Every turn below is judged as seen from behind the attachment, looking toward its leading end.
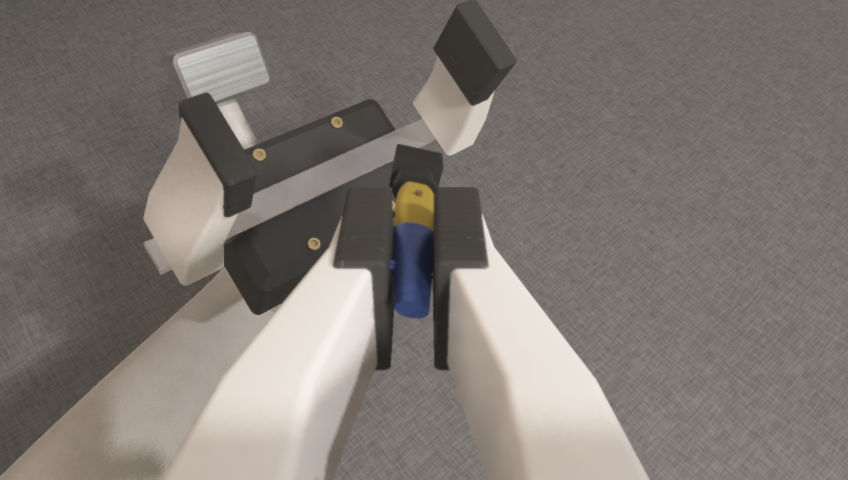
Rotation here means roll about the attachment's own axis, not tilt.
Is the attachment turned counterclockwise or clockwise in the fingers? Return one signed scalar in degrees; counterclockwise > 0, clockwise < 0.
-13.1
